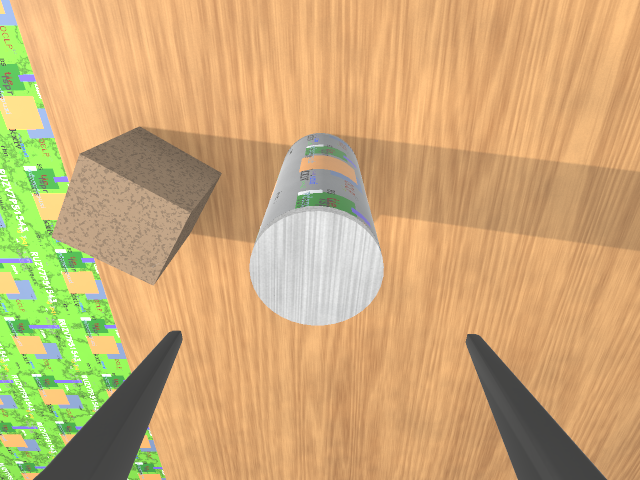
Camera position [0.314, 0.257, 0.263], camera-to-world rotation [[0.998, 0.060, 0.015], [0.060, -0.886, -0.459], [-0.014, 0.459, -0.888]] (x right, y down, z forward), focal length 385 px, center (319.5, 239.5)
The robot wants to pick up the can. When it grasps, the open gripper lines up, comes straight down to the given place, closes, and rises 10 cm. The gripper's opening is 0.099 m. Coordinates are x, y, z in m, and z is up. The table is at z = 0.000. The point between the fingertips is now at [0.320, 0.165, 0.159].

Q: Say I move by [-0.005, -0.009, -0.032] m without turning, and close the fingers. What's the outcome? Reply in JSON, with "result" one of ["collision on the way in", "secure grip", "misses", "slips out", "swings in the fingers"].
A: {"result": "slips out"}

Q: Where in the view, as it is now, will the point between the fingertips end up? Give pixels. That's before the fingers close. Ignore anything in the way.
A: [312, 301]

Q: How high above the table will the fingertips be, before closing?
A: 0.128 m
